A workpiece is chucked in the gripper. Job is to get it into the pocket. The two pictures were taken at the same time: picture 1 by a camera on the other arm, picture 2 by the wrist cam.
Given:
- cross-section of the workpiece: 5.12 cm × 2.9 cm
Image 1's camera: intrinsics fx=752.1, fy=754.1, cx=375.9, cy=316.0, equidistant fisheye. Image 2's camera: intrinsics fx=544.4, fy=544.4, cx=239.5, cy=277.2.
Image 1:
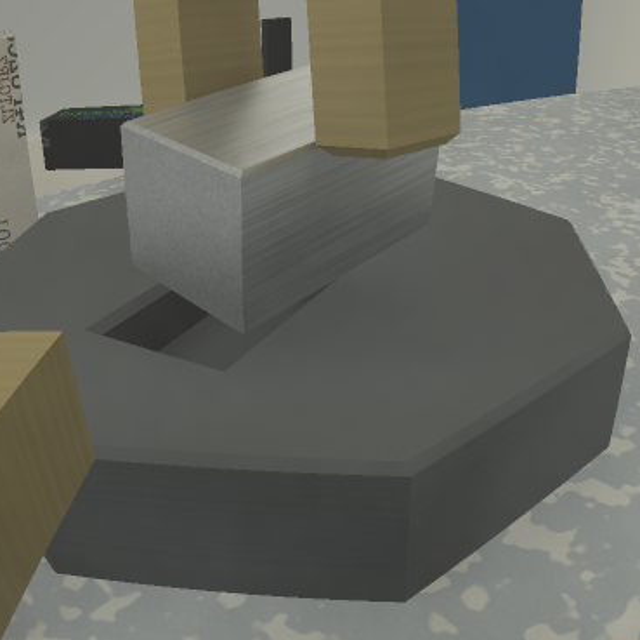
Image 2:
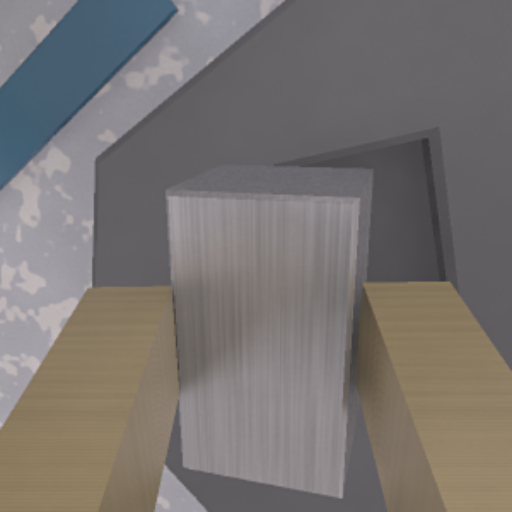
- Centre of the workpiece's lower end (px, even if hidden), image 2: [293, 292]
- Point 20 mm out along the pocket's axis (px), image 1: [228, 199]
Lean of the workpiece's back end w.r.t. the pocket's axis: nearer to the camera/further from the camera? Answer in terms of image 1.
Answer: Nearer
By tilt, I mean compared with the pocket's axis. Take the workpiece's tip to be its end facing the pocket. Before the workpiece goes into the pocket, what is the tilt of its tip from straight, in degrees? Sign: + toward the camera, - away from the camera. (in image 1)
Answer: -9°
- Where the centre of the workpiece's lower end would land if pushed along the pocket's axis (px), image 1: [291, 314]
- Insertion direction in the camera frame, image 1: [-0.01, 0.89, 0.46]
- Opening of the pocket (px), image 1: [234, 289]
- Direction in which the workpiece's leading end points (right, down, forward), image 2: [0.29, -0.33, 0.90]
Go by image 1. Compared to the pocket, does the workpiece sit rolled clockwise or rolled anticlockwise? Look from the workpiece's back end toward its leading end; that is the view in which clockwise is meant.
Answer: Clockwise
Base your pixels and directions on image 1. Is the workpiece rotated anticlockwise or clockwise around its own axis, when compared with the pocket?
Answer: Clockwise
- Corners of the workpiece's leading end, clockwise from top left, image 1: [139, 269], [321, 183], [423, 227], [243, 334]
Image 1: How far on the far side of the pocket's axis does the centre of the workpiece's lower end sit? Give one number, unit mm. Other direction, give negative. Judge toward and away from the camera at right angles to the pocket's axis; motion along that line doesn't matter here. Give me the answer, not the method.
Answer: -13.2
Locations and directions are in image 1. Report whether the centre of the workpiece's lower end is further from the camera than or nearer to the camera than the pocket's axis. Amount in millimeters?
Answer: Nearer, 13.2 mm
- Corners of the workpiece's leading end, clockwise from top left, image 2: [227, 168], [369, 172], [354, 406], [232, 388]
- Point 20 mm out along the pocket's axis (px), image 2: [382, 311]
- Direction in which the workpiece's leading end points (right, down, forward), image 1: [-0.08, 0.81, 0.58]
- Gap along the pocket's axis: 14.3 mm
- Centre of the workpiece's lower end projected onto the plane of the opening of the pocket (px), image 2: [297, 265]
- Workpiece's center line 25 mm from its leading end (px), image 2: [262, 345]
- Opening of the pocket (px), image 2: [374, 270]
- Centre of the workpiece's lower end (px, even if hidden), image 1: [288, 246]
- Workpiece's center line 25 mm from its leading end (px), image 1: [292, 121]
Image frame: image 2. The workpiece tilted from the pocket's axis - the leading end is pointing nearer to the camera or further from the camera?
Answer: Further
